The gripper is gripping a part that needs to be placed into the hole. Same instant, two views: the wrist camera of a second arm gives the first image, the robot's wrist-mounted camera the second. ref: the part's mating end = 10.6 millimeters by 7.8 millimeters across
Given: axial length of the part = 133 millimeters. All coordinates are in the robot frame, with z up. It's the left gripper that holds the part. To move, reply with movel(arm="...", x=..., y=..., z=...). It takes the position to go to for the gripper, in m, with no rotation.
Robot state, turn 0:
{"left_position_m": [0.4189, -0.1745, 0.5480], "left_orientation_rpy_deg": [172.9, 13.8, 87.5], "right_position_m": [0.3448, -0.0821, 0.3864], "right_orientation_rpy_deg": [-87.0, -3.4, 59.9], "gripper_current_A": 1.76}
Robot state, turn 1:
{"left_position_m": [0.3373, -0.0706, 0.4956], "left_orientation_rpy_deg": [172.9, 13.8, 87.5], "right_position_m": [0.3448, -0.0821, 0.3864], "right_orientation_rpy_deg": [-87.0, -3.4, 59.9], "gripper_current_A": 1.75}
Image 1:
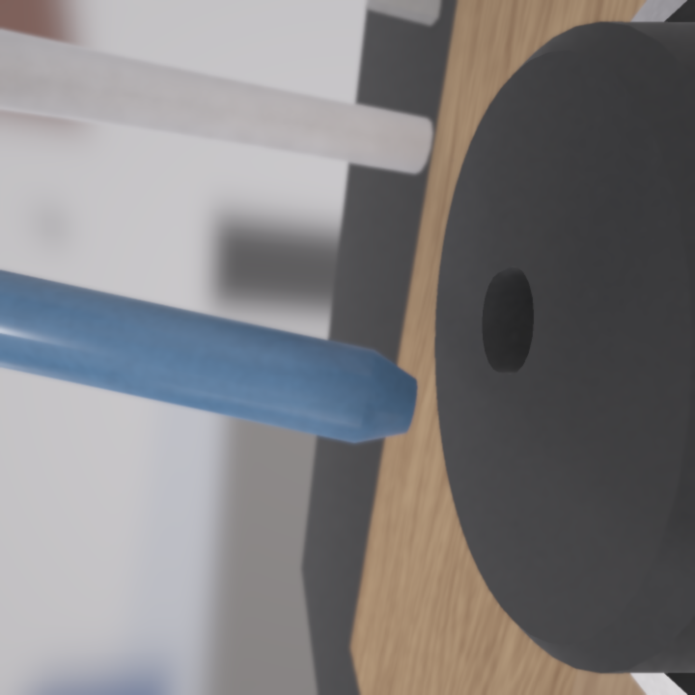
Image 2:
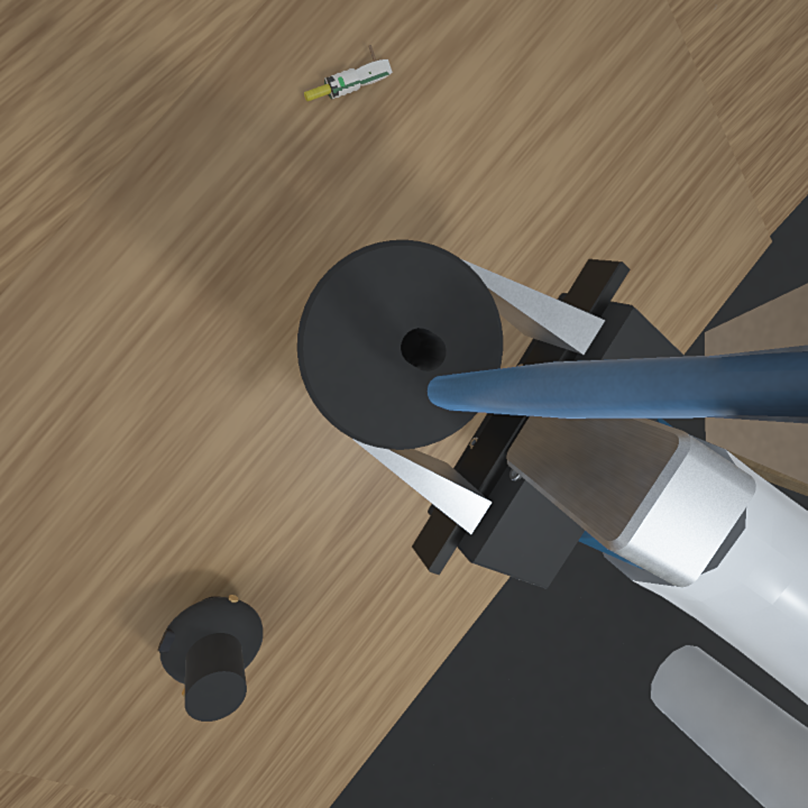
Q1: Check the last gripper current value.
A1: 1.75 A

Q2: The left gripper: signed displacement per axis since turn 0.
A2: [-0.0816, 0.1039, -0.0524]

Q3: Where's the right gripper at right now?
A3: [0.3448, -0.0821, 0.3864]
